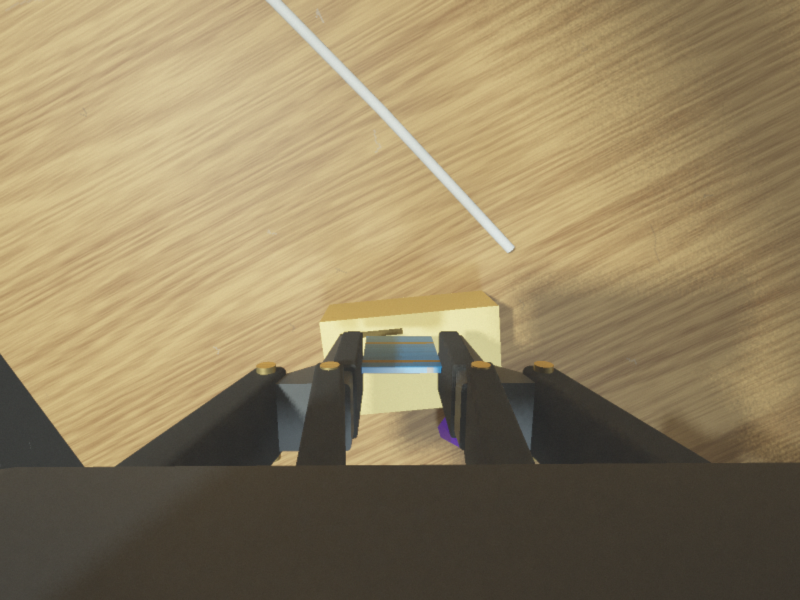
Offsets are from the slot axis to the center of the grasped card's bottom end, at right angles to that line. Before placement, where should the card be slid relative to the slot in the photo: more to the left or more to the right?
It should be slid more to the left.
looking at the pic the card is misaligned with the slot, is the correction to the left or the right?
to the left
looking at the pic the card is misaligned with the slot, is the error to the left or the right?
to the right
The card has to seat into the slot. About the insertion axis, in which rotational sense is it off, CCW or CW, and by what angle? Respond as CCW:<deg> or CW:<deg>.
CW:5
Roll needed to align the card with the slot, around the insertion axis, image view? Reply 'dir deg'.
ccw 5
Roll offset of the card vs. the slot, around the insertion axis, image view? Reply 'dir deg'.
cw 5
